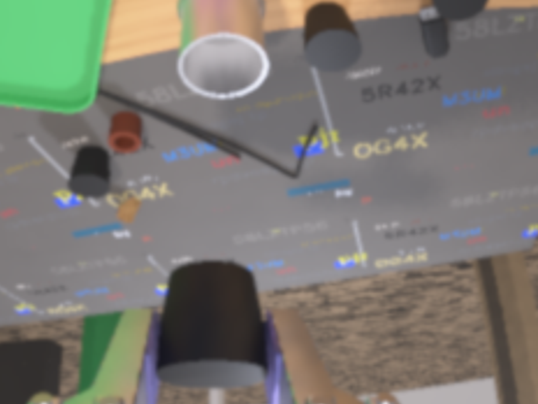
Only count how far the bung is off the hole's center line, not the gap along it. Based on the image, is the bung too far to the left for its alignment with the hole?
Yes
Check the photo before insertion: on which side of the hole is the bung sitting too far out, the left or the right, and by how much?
The left, 5.3 mm
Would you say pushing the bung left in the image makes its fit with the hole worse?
Yes
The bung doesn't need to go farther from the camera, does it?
No, it doesn't.
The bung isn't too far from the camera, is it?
Yes, it is.
